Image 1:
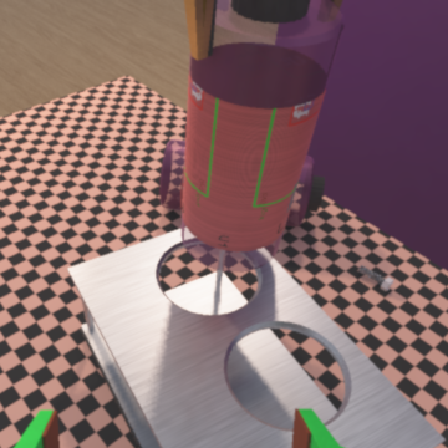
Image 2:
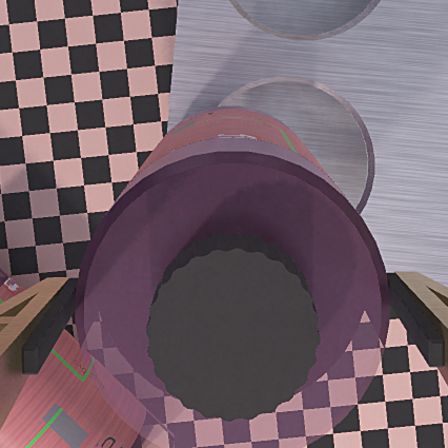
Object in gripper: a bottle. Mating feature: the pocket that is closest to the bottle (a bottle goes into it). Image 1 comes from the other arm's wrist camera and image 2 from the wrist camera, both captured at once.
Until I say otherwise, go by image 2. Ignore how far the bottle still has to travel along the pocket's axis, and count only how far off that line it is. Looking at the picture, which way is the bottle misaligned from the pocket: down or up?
Down

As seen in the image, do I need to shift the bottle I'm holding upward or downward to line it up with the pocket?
upward

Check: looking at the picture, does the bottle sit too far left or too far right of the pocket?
Too far left

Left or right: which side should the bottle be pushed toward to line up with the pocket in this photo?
right

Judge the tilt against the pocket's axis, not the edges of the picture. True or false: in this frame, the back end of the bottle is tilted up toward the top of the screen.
True

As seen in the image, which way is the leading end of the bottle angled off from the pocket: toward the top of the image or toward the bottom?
bottom

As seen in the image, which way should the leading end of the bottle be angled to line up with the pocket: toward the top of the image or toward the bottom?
top
